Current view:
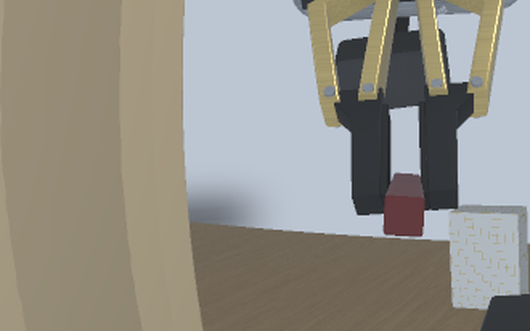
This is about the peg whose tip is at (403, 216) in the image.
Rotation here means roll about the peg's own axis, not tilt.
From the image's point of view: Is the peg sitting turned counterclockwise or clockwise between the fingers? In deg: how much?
clockwise, 8 degrees
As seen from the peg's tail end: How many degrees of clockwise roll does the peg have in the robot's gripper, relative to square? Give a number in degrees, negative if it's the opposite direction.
-8
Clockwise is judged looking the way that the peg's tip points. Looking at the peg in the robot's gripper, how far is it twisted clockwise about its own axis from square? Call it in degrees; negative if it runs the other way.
-8
